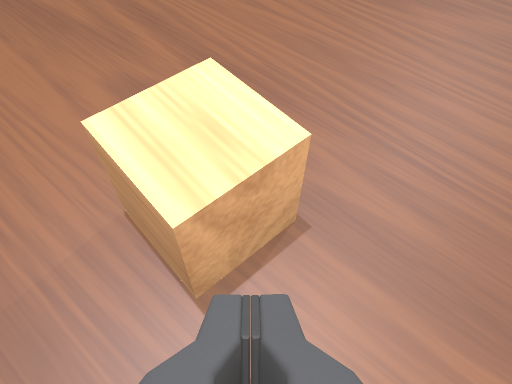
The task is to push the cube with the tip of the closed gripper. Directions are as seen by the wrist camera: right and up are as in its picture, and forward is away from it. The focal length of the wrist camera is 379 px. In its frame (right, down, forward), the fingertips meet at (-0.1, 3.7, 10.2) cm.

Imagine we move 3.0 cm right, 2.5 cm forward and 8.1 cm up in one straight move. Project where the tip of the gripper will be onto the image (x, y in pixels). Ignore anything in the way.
(342, 60)

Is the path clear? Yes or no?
Yes

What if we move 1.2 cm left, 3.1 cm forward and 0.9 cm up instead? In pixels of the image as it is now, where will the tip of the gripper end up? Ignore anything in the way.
(217, 271)
